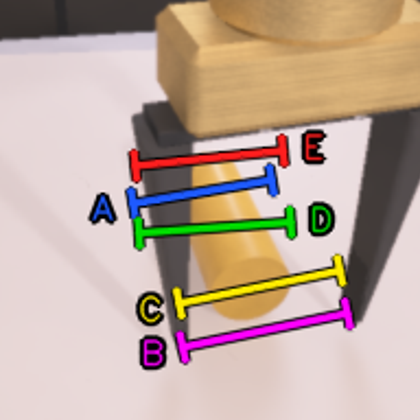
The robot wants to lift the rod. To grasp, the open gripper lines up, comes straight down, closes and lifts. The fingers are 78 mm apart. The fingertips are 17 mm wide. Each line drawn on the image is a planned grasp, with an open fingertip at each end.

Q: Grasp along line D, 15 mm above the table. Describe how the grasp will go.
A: It's held firmly, and lifts cleanly.
